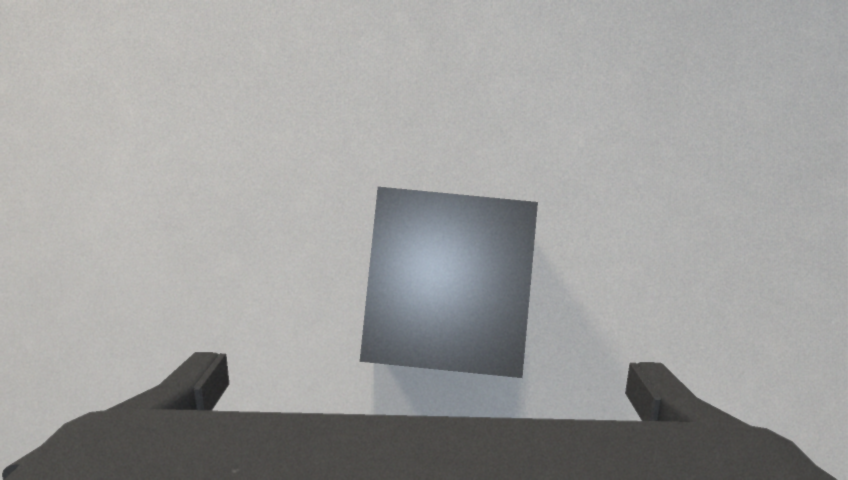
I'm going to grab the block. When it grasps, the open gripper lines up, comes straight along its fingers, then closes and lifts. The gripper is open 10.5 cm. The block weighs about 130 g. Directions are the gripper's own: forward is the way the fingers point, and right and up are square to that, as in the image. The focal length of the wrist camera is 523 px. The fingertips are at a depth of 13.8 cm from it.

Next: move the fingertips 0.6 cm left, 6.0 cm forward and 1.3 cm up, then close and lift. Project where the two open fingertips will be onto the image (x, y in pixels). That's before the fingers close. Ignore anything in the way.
(271, 250) and (557, 256)

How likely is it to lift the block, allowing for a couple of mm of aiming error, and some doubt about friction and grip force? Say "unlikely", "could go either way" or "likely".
likely

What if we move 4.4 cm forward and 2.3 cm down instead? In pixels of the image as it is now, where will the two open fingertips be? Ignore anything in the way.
(281, 359) and (574, 366)

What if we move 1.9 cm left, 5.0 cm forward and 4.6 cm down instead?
(240, 404) and (515, 411)
